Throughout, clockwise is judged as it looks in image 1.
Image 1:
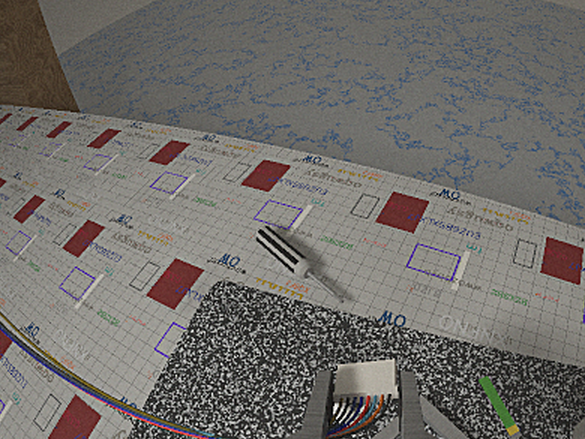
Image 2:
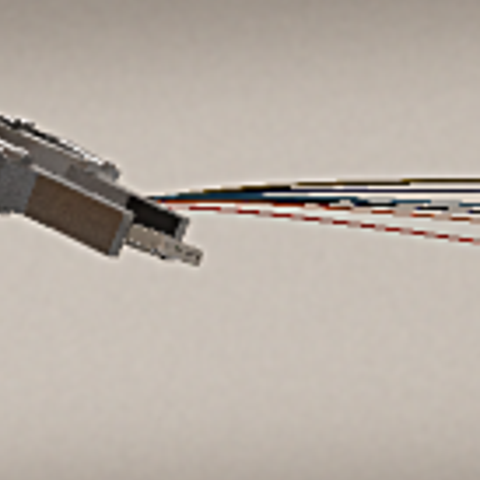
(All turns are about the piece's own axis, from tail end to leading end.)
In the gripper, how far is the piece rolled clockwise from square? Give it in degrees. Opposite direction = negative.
-9
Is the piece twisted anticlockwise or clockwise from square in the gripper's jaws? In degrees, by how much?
9° anticlockwise
